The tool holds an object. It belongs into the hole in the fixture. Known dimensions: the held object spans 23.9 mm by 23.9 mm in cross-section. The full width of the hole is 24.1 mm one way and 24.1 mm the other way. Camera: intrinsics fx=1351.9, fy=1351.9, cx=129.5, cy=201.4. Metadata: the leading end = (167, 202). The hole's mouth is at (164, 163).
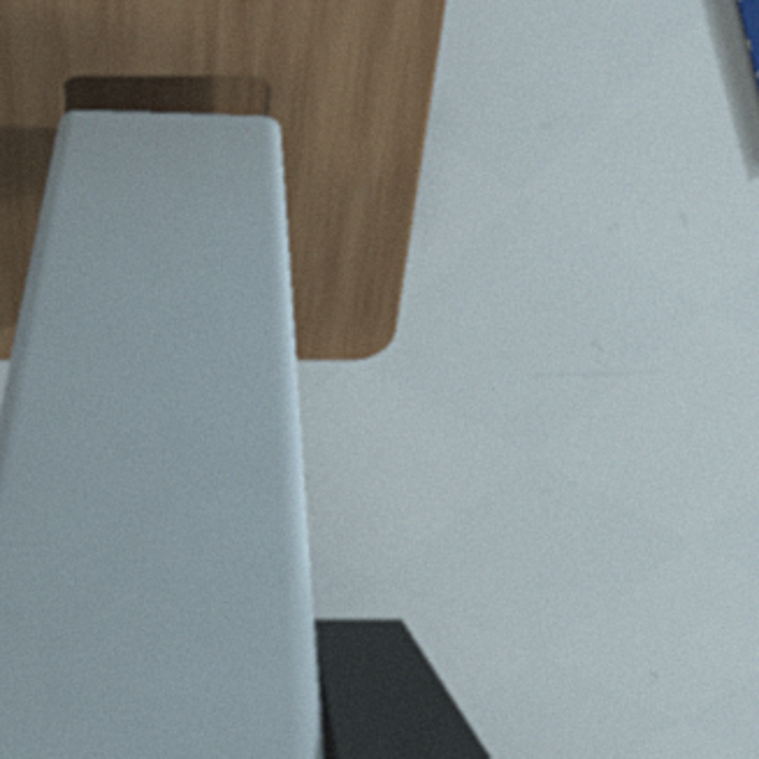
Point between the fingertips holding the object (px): (129, 677)
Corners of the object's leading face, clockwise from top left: (67, 113), (272, 119), (261, 285), (71, 278)
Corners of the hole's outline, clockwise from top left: (60, 75), (271, 75), (259, 243), (66, 243)
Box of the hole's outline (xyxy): [60, 75, 271, 243]
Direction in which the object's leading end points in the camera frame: [0.06, -0.55, 0.84]
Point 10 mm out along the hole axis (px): (166, 212)
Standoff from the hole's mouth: 10.5 mm

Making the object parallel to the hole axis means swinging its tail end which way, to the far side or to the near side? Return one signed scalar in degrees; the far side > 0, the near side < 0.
2.5

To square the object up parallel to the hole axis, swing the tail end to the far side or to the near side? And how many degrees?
Far side, 2.5°

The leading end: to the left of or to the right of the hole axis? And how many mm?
Right, 0.2 mm

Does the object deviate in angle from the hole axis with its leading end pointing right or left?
Right

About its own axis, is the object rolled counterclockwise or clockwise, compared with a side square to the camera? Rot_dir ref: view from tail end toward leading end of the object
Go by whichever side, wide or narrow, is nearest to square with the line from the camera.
Counterclockwise

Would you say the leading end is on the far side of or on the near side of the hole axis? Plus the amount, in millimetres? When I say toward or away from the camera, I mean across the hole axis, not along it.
Near side, 1.7 mm

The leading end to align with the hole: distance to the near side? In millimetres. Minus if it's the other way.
-1.7
